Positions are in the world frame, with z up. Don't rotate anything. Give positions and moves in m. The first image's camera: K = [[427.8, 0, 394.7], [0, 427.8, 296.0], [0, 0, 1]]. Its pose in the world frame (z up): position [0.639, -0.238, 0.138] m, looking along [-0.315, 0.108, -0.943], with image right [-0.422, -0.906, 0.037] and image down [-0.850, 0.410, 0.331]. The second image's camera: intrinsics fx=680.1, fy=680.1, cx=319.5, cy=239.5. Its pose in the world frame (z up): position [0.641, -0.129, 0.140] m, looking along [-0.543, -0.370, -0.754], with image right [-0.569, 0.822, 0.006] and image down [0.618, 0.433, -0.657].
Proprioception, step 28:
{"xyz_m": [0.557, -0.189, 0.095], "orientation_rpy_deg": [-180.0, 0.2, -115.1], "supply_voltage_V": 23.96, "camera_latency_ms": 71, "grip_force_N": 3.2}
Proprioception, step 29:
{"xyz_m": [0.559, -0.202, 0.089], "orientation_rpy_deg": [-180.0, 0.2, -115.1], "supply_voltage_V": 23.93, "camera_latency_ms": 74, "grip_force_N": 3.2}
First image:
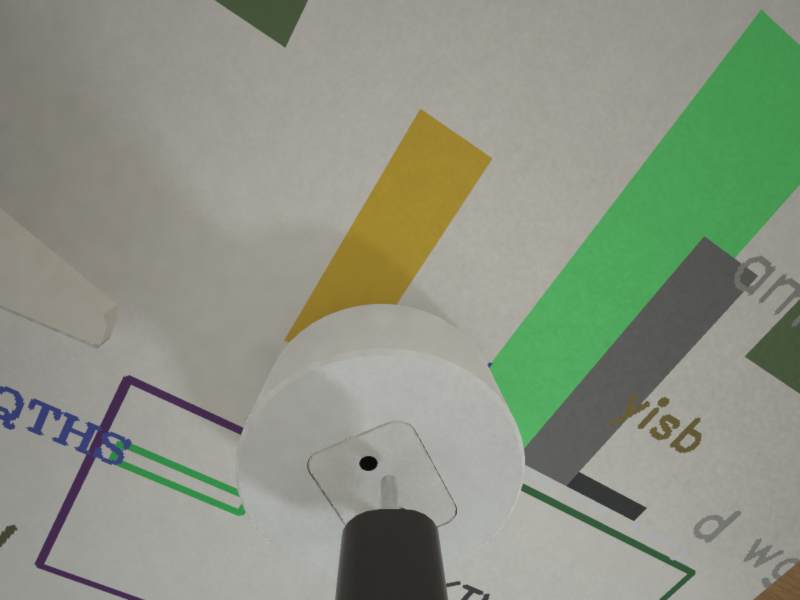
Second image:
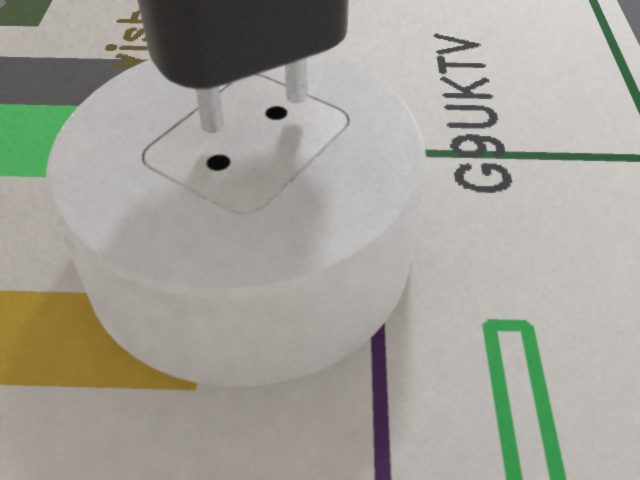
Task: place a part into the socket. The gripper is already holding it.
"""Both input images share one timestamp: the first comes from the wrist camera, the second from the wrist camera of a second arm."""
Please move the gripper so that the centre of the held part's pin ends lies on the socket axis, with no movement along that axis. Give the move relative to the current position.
[0.003, 0.000, 0.000]
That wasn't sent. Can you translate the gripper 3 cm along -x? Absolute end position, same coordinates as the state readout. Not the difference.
[0.529, -0.202, 0.089]
